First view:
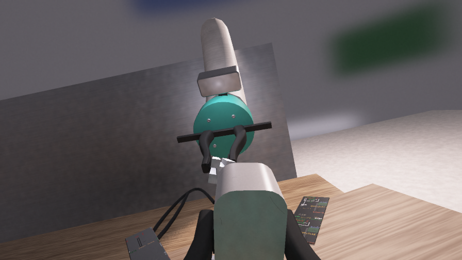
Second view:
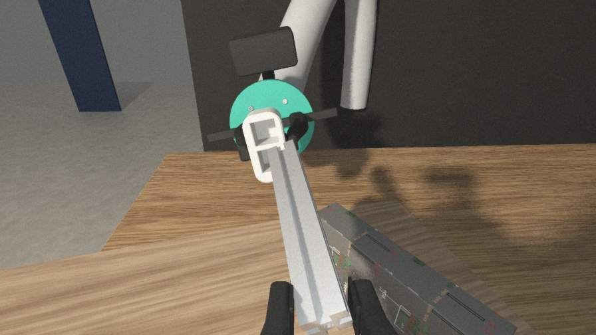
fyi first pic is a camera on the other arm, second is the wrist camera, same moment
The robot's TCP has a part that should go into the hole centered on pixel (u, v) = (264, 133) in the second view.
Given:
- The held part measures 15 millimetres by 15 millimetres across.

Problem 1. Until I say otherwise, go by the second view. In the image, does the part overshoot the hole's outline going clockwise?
No.
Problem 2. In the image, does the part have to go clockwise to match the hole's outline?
Yes.
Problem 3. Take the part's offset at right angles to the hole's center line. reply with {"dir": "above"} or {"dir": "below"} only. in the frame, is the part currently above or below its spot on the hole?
{"dir": "below"}
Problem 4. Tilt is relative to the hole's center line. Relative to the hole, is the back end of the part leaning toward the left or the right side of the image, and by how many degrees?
Toward the right side, 8 degrees
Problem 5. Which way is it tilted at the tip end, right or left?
left
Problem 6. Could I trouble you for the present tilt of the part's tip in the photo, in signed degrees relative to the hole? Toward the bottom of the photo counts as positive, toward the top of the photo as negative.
-20°
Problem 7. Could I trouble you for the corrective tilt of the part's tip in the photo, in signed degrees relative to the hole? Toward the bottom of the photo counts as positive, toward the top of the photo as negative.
+20°
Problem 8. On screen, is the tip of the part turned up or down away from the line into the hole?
up
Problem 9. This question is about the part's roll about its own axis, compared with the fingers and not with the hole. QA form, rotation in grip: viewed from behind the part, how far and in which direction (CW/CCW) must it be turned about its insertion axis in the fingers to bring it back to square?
18° CW
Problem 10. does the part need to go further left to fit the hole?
yes
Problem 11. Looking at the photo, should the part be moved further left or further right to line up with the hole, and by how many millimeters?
Further left, 12.6 mm
